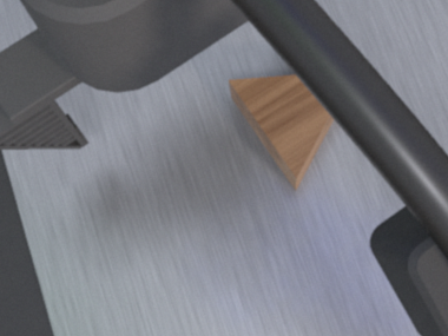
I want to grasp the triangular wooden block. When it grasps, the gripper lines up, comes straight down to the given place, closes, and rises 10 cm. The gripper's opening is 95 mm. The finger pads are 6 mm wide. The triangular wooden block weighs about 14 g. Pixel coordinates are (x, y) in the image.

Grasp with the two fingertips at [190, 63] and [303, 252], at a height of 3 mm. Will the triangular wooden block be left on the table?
Yes.
